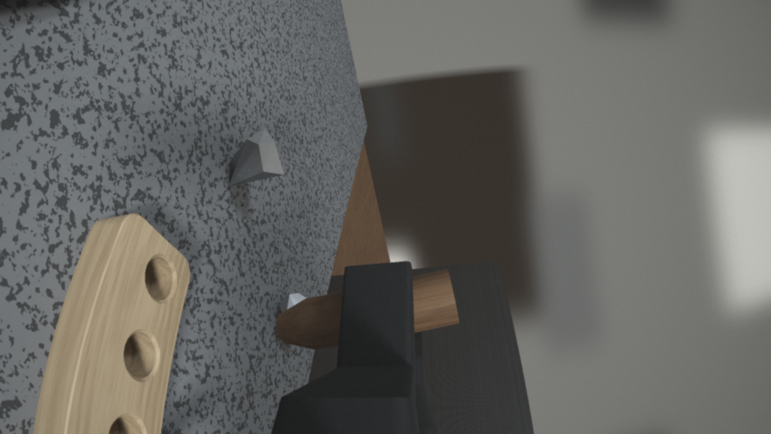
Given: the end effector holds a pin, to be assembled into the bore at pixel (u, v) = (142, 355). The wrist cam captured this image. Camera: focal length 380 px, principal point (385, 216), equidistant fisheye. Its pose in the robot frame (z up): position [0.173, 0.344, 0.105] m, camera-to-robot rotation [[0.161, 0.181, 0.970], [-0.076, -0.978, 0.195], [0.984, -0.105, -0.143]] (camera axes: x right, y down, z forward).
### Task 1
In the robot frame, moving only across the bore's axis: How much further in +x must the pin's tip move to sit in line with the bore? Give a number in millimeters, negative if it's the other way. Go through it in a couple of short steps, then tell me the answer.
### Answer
Move down in the image ≈ 9.1 mm, along [-0.14, -0.99, 0.00]
Move away from the camera ≈ 6.0 mm, along [0.99, -0.14, 0.00]
x: 9.1 × -0.14 + 6.0 × 0.99 = 4.7 mm
So: 4.7
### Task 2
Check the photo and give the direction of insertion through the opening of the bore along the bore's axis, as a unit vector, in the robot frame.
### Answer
[0.00, 0.00, -1.00]
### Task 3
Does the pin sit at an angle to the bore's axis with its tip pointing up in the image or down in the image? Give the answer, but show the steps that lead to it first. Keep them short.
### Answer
Tip at (283, 328)
30 mm back along its center line: (413, 304)
If it were straight, that would be at (415, 322)
The difference has a component of 17.7 px up in the image
At about 4.68 px/mm, that's 17.7 / 4.68 = 3.8 mm
Its back end leans asin(3.8 / 30) = 7° that way, so its tip points down in the image
So: Down
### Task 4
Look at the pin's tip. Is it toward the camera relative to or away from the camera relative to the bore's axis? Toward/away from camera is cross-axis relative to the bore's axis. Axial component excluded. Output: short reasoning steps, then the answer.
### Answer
Tip at (283, 328), bore at (142, 355)
Gap along the axis ≈ 51.4 mm
Pushed straight in, it lands at (129, 323)
Its miss has a component of 14.0 px toward the camera
Scale that way ≈ 2.33 px/mm
Offset = 14.0 / 2.33 = 6.0 mm
So: Toward
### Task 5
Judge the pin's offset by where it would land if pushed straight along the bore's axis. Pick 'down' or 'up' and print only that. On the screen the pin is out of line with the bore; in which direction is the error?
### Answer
up
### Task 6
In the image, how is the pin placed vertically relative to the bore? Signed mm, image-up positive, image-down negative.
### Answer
+9.1 mm
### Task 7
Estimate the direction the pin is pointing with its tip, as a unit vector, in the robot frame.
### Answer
[-0.01, -0.13, -0.99]
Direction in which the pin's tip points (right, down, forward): [-0.97, 0.23, 0.11]
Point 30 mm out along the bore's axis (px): (221, 363)
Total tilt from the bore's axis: 7 deg
